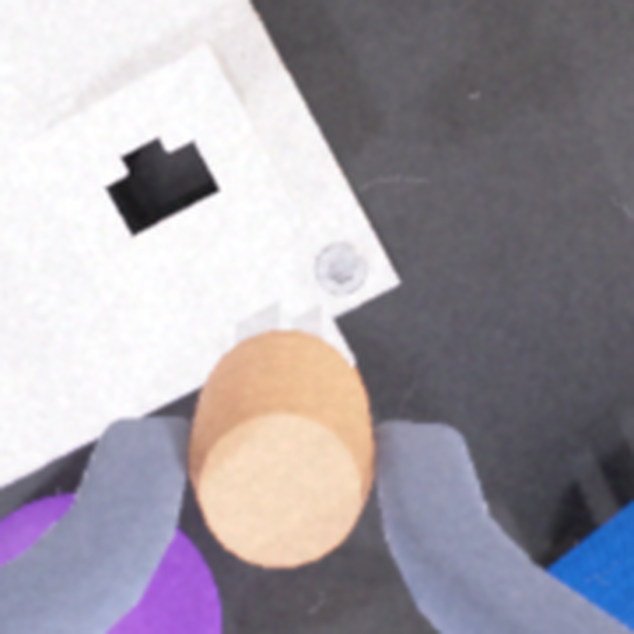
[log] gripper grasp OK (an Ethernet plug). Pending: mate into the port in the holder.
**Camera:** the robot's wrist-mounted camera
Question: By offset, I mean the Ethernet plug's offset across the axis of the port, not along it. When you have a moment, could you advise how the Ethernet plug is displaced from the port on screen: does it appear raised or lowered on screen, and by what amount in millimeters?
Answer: Lowered, 12.9 mm
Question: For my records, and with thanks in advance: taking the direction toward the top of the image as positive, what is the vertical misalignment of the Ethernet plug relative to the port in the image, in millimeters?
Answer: -12.9 mm
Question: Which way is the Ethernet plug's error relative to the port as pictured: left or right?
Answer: Right
